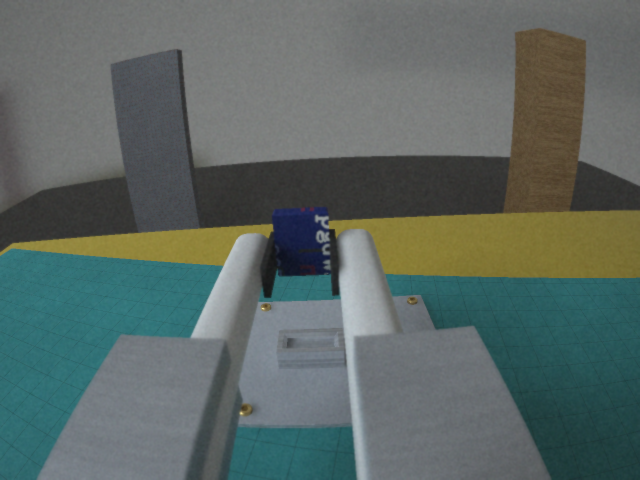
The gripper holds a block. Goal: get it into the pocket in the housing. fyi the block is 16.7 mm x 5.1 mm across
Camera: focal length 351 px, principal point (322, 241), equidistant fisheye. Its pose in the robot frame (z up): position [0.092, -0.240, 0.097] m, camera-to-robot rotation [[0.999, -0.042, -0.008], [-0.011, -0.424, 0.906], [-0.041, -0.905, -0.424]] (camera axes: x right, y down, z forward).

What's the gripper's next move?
It's lined up and straight, so guide it straight in.
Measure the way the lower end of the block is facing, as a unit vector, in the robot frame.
[0.00, 0.00, -1.00]
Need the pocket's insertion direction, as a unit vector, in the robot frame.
[0.00, 0.00, -1.00]
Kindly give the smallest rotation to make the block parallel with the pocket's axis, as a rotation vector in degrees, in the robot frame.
[0, 0, 0]
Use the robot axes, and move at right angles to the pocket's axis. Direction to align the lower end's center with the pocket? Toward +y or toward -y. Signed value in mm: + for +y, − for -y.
0.1
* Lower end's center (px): (304, 272)
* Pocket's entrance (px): (310, 339)
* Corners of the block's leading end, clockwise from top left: (281, 270), (328, 268), (328, 274), (280, 276)
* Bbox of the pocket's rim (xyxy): [286, 333, 334, 346]
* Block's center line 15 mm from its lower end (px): (301, 230)
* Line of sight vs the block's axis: 60 degrees
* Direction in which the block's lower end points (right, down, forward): [0.04, 0.91, 0.42]
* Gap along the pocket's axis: 29.0 mm
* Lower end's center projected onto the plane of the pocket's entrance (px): (310, 340)
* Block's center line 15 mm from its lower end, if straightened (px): (301, 230)
